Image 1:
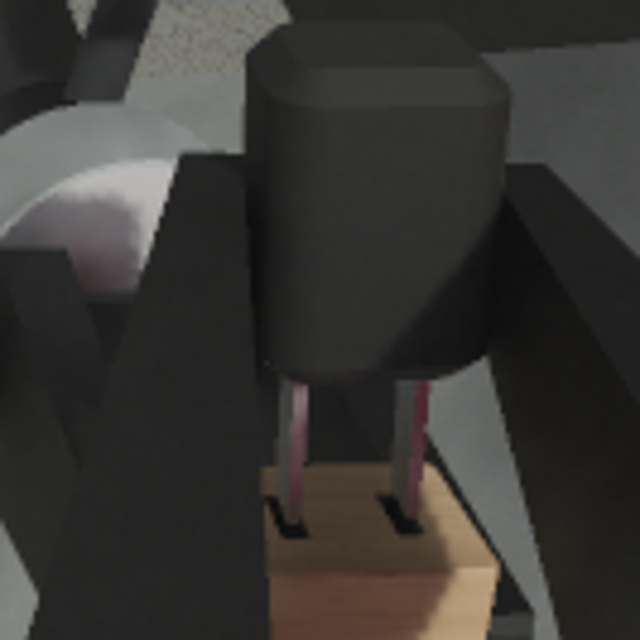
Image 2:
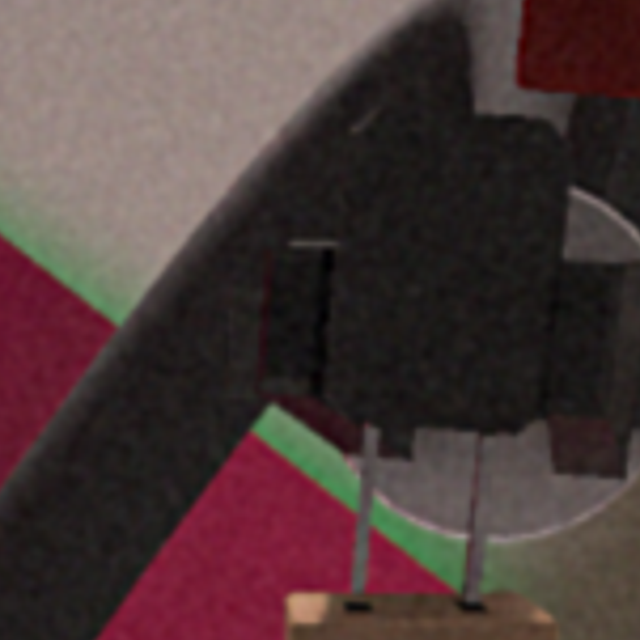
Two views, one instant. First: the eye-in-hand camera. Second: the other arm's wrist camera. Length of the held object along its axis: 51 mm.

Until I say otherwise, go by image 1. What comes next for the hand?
Tilt the held object's rear end 4° right and 2° farther from the camera, pivoting on its tip. Turn it 4° counterclockwise, as seen from its rear end. Then guide it straight in.
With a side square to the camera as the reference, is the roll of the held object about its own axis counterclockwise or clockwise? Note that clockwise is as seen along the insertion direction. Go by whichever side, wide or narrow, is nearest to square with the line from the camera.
Counterclockwise
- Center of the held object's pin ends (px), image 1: [346, 506]
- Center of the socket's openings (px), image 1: [343, 515]
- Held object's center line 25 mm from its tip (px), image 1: [360, 291]
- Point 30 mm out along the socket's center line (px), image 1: [384, 255]
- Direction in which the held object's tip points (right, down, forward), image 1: [-0.03, 0.96, 0.27]
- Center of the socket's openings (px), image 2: [414, 606]
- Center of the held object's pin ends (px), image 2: [413, 595]
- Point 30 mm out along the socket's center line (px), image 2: [416, 337]
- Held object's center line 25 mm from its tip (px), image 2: [435, 372]
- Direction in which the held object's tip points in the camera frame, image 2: [-0.08, 0.99, 0.13]
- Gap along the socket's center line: 0.12 cm
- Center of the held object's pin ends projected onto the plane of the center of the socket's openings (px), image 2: [413, 606]
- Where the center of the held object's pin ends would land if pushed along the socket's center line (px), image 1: [344, 516]
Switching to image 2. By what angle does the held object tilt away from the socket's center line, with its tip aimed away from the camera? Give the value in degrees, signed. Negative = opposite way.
-1
